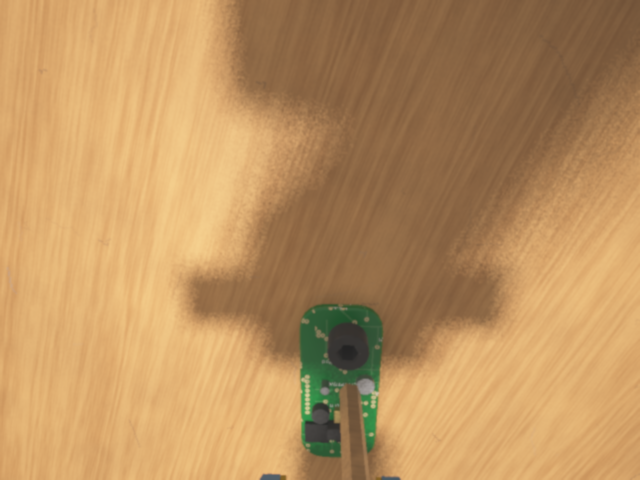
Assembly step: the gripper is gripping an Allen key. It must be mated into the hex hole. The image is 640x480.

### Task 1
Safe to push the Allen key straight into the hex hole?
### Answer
No. Turn the Allen key 9° counterclockwise, as seen from its back end. Then push it straight in.

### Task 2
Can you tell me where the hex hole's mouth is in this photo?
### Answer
[348, 353]

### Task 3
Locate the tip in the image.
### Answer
[349, 391]

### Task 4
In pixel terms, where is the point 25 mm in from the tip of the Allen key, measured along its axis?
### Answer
[354, 461]

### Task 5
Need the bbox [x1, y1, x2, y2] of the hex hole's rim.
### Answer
[338, 346, 358, 361]

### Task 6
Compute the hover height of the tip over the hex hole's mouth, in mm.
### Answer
19 mm

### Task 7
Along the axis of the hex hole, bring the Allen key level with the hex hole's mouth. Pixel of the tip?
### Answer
[348, 353]

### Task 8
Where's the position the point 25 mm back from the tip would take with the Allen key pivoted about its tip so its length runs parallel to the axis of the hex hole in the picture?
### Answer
[353, 463]

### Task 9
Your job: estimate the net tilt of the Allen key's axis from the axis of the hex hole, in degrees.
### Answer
2°
